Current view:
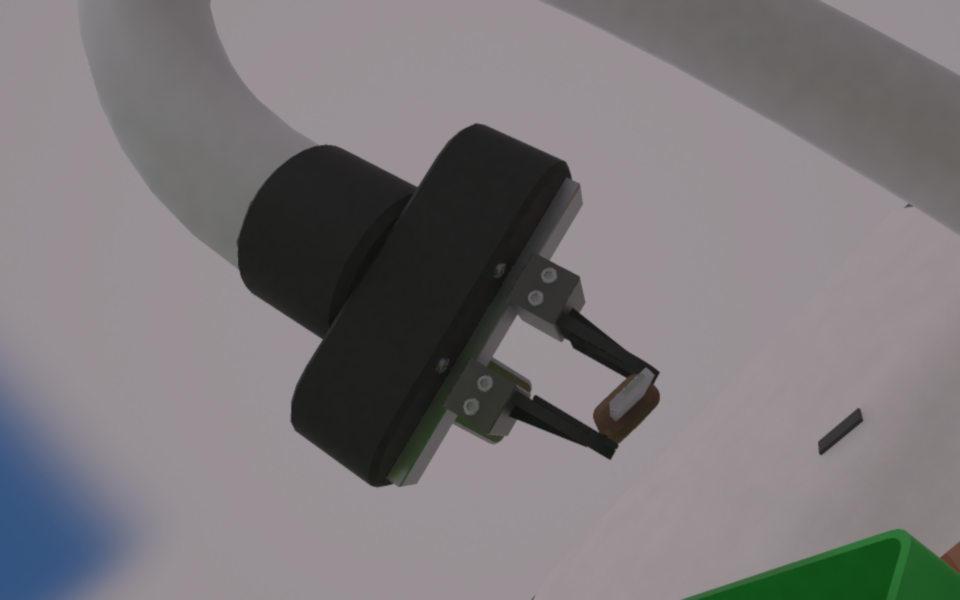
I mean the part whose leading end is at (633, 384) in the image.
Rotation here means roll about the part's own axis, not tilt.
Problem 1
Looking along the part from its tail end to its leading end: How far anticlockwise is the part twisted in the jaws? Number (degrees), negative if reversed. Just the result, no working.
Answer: 16
